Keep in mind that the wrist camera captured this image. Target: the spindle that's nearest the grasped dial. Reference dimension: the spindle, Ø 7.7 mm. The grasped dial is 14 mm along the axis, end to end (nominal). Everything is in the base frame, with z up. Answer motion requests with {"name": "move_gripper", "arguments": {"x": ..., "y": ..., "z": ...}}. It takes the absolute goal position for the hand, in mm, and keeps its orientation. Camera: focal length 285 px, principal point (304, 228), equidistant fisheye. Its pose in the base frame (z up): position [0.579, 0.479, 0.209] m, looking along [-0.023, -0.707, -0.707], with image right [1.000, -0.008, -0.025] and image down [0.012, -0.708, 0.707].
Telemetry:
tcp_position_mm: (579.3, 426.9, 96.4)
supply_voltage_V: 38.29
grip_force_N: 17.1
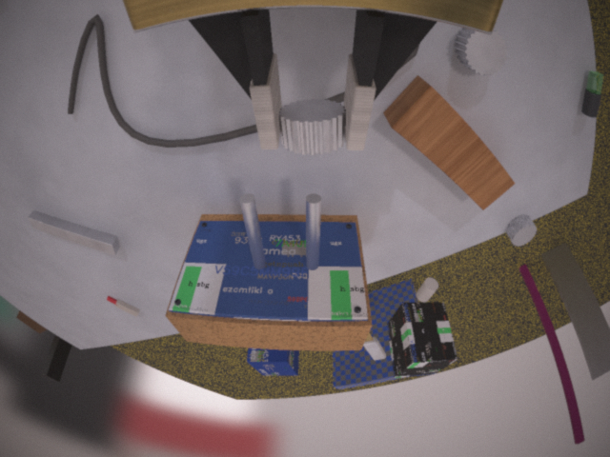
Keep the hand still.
{"name": "move_gripper", "arguments": {"x": 579.3, "y": 426.9, "z": 96.4}}

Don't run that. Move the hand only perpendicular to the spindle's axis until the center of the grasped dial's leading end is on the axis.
{"name": "move_gripper", "arguments": {"x": 579.6, "y": 426.9, "z": 100.7}}

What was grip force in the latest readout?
17.1 N
